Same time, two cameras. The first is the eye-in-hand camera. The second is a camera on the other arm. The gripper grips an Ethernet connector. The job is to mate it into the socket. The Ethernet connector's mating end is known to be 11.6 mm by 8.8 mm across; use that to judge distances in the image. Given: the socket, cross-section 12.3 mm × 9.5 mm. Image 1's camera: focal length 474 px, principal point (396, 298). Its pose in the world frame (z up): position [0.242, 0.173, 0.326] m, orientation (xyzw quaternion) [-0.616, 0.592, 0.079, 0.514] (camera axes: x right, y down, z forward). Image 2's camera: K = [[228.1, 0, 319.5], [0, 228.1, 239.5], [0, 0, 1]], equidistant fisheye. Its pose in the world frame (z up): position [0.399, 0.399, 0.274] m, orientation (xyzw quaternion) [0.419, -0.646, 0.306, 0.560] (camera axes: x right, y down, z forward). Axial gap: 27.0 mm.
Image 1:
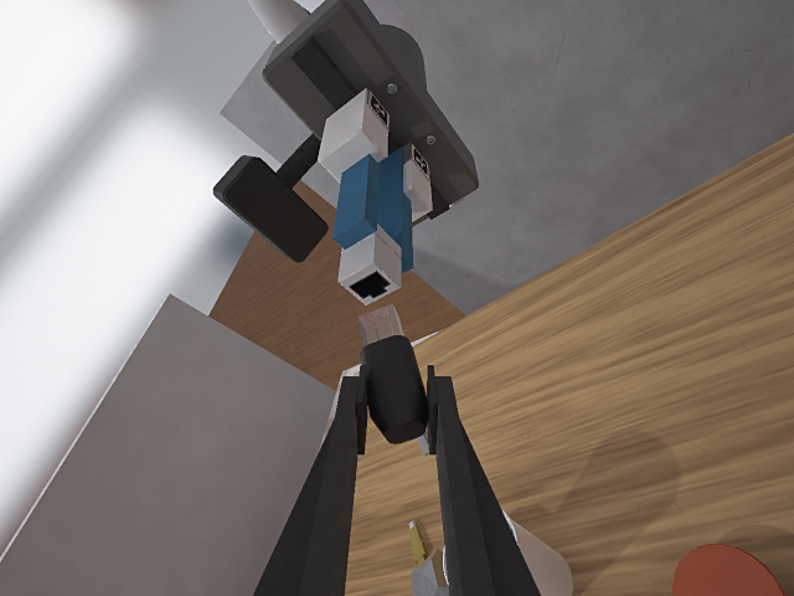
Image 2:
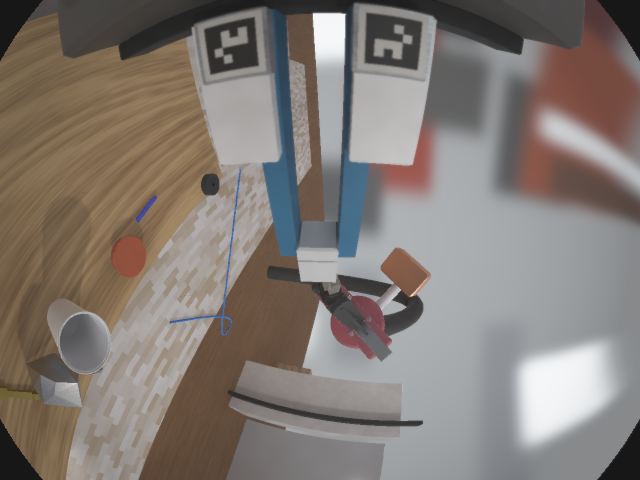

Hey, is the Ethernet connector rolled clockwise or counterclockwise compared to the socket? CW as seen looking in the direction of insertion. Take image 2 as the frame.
Clockwise

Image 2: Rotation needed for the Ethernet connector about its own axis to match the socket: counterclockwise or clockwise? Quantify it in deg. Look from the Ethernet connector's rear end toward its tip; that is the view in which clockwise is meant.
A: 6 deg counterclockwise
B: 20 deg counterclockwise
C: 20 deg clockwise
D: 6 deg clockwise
B

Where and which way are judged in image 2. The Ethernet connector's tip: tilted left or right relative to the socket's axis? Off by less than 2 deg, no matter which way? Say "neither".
Right

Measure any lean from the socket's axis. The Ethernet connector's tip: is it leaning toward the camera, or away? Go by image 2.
toward

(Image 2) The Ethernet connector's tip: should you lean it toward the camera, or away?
away

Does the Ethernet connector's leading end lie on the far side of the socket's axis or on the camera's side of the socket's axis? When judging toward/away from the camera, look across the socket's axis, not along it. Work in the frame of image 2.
Far side
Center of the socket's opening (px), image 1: (369, 285)
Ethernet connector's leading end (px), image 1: (378, 316)
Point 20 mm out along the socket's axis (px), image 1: (367, 326)
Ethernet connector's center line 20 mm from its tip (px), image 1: (389, 364)
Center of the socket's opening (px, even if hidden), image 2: (319, 267)
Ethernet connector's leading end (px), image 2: (333, 277)
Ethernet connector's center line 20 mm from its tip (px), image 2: (330, 288)
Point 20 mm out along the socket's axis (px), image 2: (319, 287)
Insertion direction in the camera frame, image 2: [-0.01, -0.67, -0.74]
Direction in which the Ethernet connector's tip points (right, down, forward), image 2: [0.04, -0.52, -0.86]
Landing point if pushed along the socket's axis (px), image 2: (334, 250)
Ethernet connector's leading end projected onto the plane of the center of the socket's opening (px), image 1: (380, 258)
